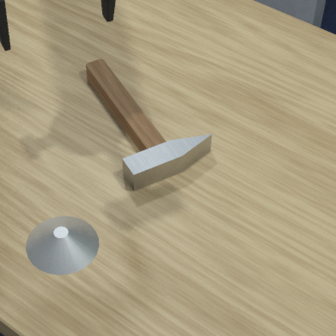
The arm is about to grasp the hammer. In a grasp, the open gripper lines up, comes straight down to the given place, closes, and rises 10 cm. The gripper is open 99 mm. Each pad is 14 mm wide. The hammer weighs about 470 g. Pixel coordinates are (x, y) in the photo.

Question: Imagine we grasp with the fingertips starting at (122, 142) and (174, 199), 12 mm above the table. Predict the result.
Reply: It's held firmly, and lifts cleanly.
